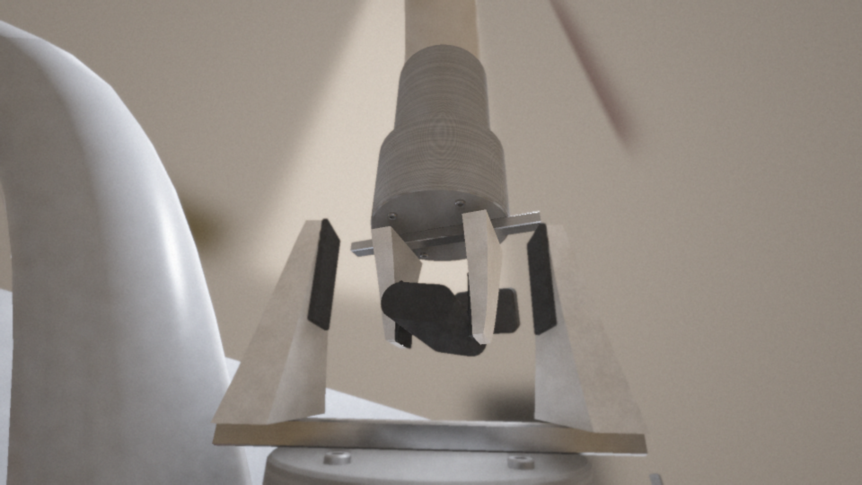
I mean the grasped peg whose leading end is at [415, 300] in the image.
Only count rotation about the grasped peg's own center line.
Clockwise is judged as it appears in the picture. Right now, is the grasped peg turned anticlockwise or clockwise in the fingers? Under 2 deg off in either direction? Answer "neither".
Clockwise
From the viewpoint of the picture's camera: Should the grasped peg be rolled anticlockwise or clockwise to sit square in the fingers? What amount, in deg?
10 deg anticlockwise
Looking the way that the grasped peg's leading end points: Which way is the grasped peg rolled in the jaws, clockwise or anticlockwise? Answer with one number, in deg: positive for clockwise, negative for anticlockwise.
-10
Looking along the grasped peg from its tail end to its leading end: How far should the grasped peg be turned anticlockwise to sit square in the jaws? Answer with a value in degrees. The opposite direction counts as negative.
-10
